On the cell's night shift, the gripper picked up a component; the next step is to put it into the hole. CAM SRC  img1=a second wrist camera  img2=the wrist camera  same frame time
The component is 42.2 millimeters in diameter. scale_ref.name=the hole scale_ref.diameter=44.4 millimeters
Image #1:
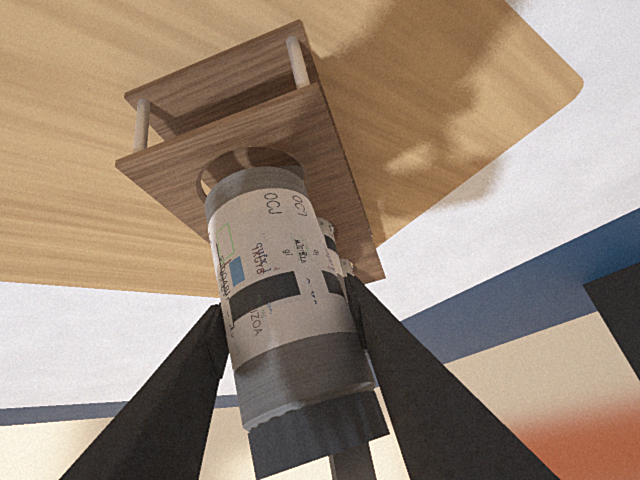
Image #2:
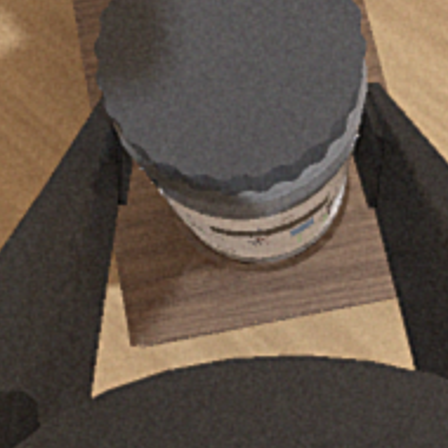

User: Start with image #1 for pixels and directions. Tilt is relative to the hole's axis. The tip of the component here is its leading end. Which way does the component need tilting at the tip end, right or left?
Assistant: Right
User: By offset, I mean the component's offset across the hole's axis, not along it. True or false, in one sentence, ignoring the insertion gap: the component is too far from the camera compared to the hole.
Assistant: False, it is not too far from the camera.
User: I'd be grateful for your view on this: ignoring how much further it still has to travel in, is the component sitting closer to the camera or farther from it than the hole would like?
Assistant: closer
